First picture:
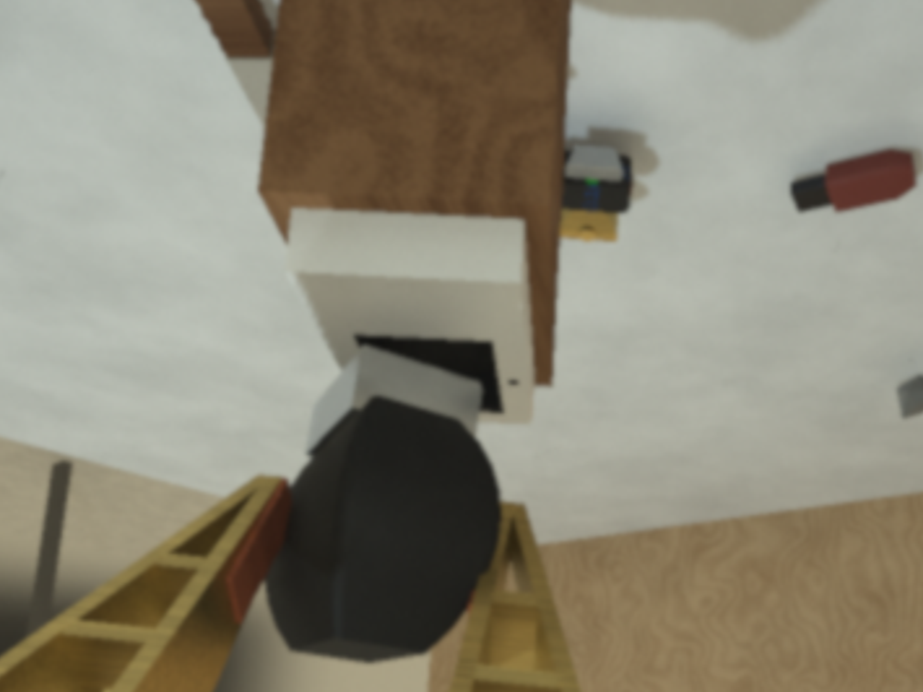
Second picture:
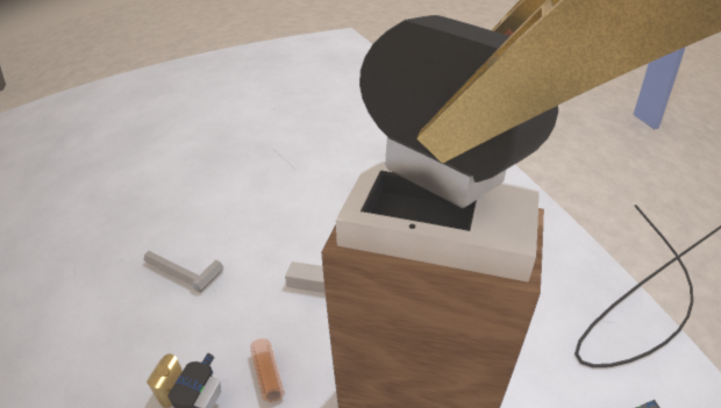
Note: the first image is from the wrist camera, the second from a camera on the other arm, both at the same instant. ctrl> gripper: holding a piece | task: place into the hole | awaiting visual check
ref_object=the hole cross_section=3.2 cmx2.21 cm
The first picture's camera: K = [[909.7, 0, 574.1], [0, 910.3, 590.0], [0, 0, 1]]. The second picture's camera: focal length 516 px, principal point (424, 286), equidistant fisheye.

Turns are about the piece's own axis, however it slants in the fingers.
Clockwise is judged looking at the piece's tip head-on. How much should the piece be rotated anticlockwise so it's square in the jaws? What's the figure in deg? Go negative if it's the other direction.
-28.6
